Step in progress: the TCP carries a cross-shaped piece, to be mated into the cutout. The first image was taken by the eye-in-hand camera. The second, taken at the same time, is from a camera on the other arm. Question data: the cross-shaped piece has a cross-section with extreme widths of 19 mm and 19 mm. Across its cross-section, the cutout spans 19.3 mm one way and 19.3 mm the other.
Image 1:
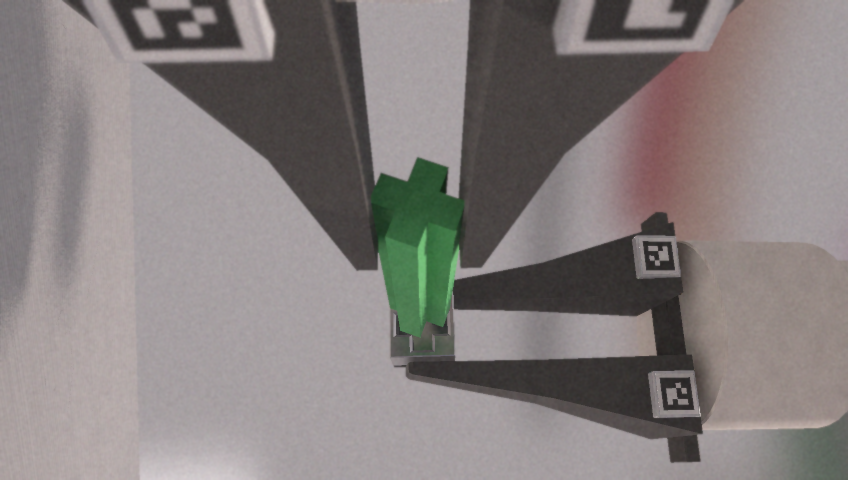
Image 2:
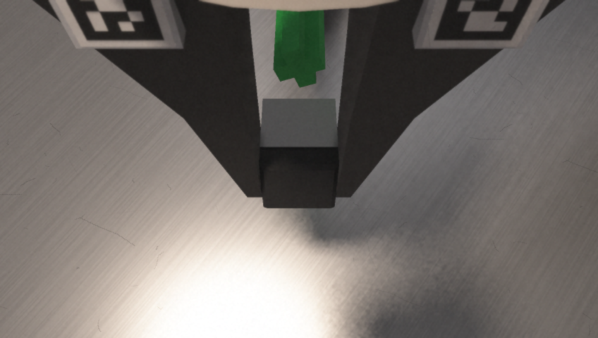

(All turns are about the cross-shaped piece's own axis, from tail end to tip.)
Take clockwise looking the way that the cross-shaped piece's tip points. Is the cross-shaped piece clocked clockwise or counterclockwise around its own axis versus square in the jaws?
Clockwise
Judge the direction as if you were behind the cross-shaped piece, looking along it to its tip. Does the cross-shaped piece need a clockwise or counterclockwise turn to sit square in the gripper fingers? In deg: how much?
Counterclockwise, 21°
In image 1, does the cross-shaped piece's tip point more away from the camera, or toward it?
Away
